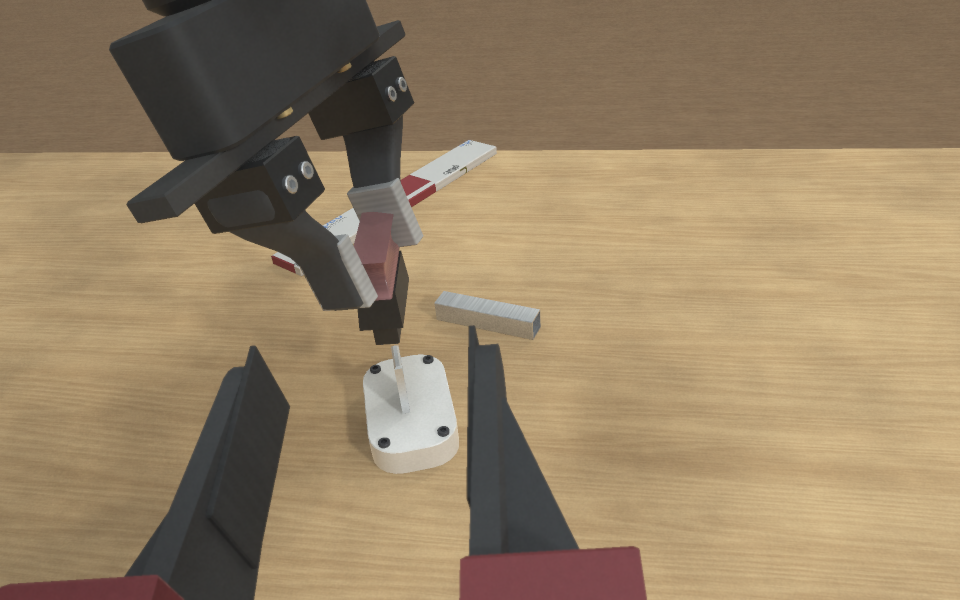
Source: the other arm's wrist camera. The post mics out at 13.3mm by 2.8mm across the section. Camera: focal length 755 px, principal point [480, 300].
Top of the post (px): [396, 355]
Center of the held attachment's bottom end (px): [390, 328]
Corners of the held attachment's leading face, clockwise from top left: [380, 313], [403, 311], [399, 344], [375, 345]
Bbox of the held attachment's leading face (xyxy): [375, 311, 403, 345]
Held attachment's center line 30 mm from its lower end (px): [376, 255]
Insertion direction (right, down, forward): [0.08, 0.81, 0.58]
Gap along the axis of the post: 11 mm
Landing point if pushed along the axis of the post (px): [394, 351]
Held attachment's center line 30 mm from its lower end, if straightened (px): [376, 255]
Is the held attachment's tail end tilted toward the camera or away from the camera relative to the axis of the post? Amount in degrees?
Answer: 0°
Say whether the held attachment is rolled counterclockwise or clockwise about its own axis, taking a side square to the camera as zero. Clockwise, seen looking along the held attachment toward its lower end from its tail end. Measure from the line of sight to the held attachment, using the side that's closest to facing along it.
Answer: Clockwise
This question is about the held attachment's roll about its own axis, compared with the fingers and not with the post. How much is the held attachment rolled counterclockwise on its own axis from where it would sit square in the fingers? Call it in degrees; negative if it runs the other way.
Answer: 21
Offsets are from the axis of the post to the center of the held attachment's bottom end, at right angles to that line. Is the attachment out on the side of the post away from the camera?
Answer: Yes
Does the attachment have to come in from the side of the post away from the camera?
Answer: Yes
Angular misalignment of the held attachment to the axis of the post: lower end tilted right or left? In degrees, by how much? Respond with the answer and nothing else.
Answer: 0°
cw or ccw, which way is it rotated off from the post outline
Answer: cw
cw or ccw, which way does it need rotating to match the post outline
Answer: ccw
